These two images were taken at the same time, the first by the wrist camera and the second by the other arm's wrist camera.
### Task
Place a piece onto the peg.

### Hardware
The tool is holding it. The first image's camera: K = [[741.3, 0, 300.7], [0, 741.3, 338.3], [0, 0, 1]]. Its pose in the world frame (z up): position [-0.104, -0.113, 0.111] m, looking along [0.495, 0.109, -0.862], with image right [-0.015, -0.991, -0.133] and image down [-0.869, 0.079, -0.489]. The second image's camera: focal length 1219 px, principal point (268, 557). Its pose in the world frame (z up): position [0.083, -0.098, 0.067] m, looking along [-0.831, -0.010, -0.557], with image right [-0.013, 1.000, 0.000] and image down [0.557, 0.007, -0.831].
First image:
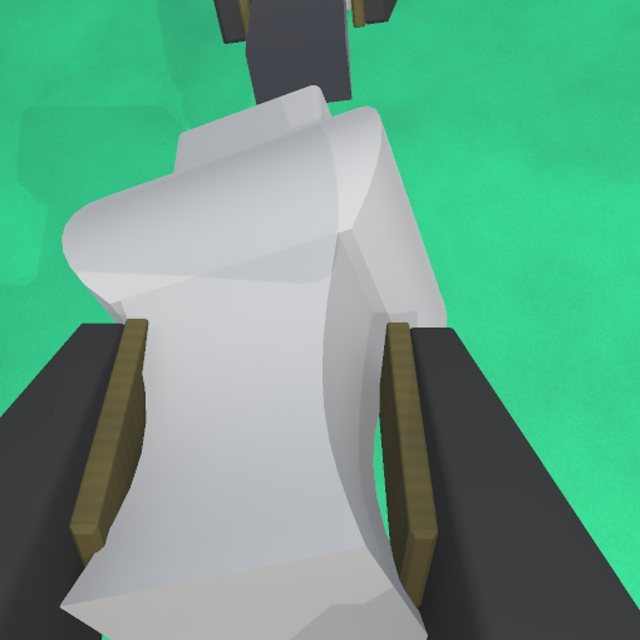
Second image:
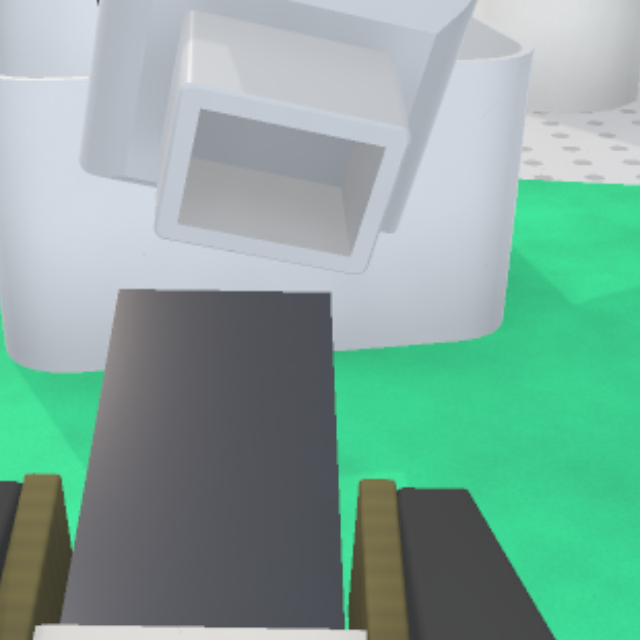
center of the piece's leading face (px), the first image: (267, 154)
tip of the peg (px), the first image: (299, 76)
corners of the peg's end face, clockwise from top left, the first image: (245, 52), (345, 38), (352, 99), (257, 111)
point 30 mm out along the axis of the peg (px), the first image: (296, 189)
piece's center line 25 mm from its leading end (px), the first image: (266, 273)
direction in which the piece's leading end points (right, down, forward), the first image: [-0.02, -0.74, 0.67]
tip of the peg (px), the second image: (225, 348)
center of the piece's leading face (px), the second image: (279, 186)
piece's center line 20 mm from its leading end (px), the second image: (272, 86)
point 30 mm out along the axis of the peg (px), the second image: (237, 164)
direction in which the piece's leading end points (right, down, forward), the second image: [0.03, 0.72, -0.69]
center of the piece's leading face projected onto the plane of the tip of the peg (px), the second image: (277, 333)
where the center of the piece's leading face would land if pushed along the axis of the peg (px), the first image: (273, 71)

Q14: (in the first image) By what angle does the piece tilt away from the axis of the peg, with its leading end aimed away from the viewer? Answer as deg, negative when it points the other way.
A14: 1.3

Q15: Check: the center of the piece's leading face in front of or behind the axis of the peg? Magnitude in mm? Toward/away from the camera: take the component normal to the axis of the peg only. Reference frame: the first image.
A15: 0.7 mm in front

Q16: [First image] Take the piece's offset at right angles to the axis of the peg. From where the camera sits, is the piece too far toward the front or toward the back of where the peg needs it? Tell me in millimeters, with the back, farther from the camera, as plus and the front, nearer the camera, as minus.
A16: -0.7 mm

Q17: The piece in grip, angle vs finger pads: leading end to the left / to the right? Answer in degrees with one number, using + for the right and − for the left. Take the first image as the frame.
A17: -2.1

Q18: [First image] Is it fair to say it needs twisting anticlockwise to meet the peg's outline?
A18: No

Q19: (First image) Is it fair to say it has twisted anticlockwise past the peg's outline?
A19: Yes

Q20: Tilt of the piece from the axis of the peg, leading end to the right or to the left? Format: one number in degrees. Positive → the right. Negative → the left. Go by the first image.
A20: -2.0

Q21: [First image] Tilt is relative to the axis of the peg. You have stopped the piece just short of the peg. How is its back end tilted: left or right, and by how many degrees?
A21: Right, 2.0°

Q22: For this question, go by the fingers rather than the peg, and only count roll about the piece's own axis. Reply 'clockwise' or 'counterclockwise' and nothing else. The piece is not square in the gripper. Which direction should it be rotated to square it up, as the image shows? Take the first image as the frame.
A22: clockwise

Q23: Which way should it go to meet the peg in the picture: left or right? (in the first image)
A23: Right

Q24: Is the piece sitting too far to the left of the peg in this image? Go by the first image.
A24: Yes
